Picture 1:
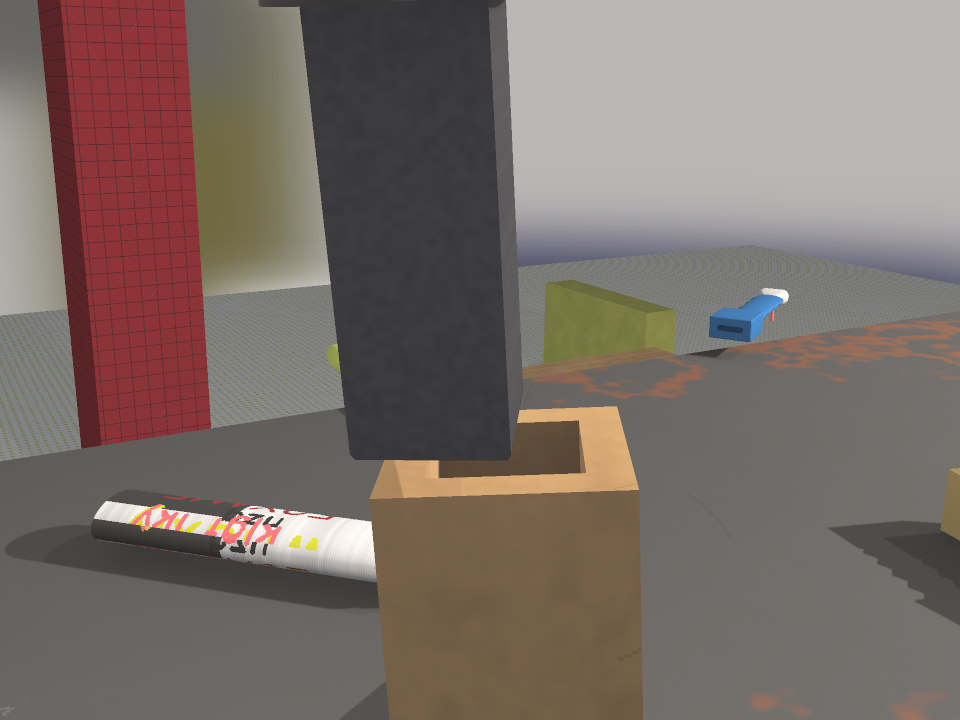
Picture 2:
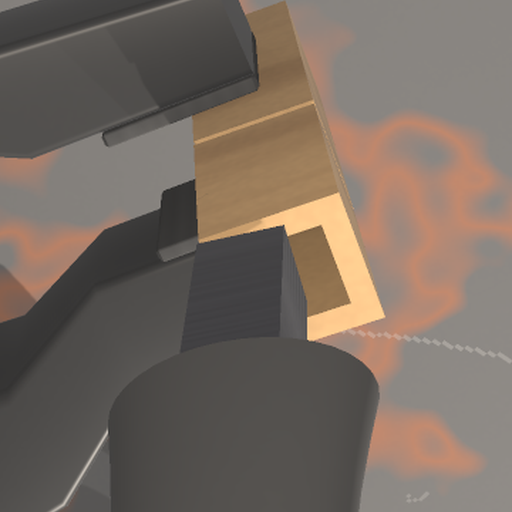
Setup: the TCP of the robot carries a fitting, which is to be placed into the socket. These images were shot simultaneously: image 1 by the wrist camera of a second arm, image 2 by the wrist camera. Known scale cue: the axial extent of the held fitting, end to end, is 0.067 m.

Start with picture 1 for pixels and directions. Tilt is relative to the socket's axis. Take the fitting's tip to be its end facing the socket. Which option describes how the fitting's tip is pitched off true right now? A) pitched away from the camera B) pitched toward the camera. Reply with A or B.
A
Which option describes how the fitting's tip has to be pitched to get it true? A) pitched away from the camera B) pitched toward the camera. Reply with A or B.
B
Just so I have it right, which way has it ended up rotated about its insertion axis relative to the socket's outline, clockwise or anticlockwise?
Clockwise
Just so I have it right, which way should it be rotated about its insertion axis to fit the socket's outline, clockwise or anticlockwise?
Anticlockwise
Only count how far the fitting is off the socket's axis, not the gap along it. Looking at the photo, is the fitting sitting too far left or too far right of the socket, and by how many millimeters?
Too far left, 2.6 mm
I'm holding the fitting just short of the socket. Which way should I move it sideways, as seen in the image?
Right.
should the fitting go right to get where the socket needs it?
yes
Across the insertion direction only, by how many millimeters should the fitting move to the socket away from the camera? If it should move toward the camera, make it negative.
+2.0 mm
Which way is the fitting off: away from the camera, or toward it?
toward
